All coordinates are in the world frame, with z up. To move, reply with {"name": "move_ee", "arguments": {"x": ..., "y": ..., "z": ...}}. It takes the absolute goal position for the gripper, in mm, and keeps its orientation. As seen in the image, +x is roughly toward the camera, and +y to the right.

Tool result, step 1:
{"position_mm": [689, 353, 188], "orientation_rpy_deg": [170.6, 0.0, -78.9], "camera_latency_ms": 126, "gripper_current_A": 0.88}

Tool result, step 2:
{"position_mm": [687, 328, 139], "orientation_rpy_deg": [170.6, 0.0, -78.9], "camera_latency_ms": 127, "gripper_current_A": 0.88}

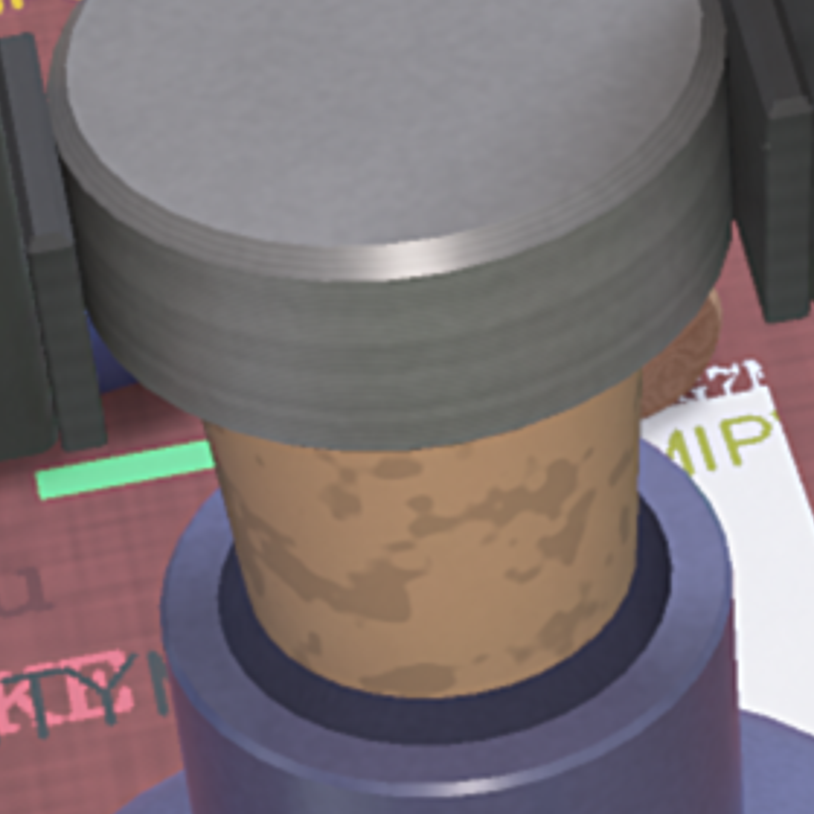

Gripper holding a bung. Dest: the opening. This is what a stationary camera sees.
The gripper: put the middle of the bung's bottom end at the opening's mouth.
{"name": "move_ee", "arguments": {"x": 687, "y": 328, "z": 138}}
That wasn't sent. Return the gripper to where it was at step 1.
{"name": "move_ee", "arguments": {"x": 689, "y": 353, "z": 188}}
